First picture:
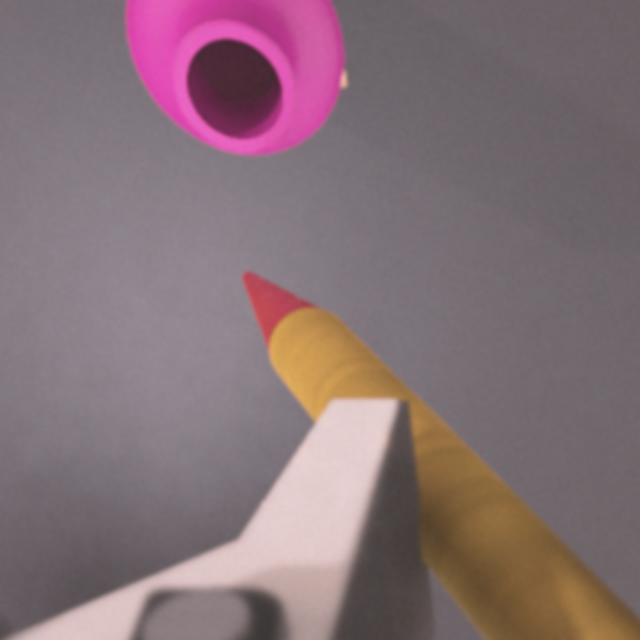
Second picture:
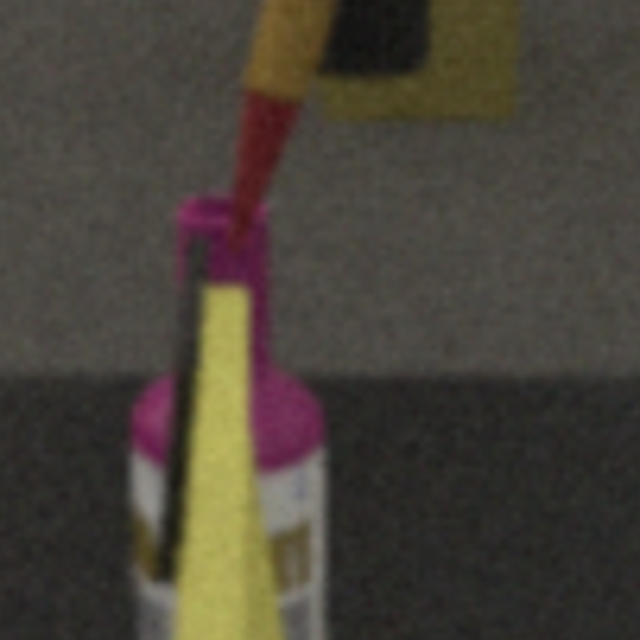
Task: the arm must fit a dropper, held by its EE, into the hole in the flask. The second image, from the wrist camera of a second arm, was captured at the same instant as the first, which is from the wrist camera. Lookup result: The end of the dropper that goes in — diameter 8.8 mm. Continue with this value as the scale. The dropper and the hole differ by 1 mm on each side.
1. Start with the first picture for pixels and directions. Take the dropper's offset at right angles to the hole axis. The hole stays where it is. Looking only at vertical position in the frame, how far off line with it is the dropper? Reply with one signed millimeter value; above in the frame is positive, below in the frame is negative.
-22.0 mm

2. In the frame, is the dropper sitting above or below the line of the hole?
Below

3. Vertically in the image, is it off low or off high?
Low

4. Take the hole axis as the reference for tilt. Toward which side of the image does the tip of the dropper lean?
Left

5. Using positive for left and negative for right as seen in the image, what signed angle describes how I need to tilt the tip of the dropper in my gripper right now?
-16°

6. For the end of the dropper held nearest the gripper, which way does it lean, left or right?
right
